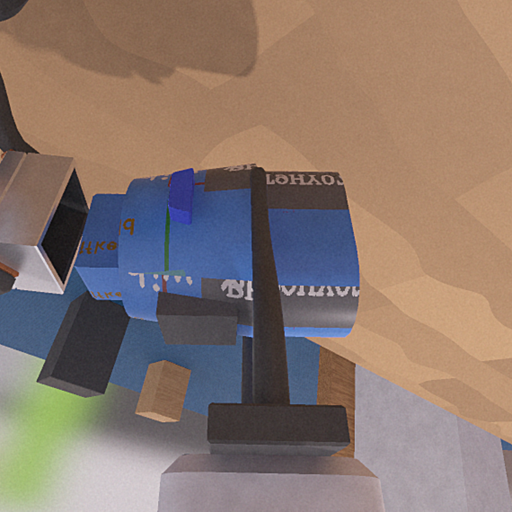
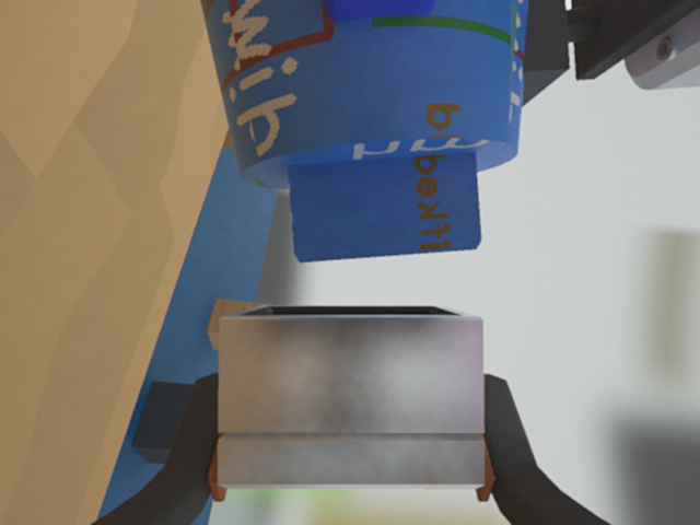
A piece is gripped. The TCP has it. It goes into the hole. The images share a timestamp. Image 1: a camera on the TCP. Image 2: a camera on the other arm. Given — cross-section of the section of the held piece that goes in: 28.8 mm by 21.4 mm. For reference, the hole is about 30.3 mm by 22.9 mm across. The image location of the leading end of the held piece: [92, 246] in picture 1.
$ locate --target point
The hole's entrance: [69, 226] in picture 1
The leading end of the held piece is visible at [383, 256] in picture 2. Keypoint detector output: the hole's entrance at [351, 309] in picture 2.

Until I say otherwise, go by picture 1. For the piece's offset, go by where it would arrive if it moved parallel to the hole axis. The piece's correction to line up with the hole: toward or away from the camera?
Away
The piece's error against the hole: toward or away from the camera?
Toward
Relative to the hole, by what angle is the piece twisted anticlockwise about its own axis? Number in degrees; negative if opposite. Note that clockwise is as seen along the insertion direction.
+0.9
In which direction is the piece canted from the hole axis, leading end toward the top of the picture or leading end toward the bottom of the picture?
down
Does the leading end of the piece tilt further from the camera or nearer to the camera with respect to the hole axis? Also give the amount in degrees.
0.3° further
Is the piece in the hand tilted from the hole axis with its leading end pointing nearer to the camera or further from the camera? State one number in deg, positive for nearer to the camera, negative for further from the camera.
-0.3
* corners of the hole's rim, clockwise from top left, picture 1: [74, 171], [89, 213], [63, 281], [43, 243]
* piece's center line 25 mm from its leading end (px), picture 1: [166, 247]
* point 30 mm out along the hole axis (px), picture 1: [156, 236]
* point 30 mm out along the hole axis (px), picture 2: [351, 135]
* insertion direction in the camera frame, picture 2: [0.00, 1.00, -0.04]
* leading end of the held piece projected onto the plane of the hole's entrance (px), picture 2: [383, 308]
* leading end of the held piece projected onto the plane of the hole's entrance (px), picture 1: [65, 243]
